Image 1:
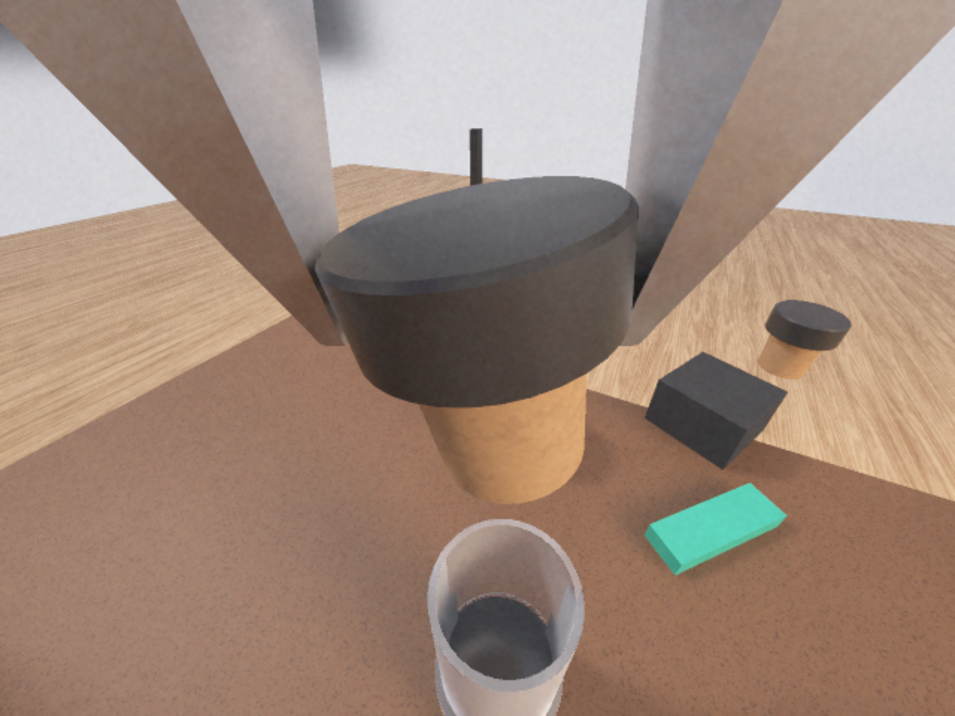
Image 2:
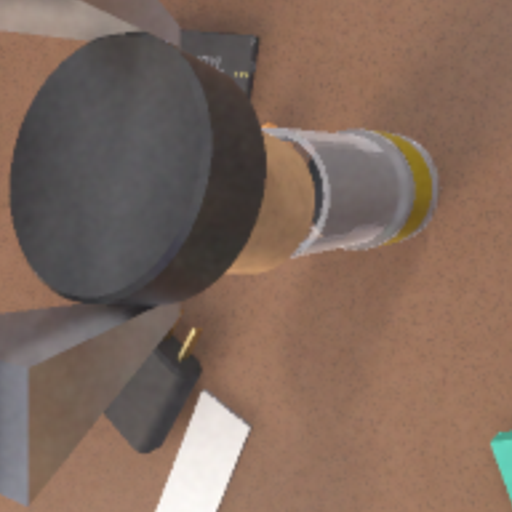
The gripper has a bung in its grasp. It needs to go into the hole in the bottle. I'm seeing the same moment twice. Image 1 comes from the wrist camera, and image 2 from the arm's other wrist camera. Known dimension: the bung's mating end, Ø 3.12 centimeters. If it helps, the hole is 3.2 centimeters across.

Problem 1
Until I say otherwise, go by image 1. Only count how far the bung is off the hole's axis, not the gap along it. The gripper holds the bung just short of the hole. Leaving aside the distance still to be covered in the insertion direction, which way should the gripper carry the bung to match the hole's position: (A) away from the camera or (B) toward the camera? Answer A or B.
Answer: B
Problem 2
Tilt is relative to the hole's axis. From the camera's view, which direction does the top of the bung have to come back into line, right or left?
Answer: Right
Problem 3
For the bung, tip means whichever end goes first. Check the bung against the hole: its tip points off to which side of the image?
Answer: Right
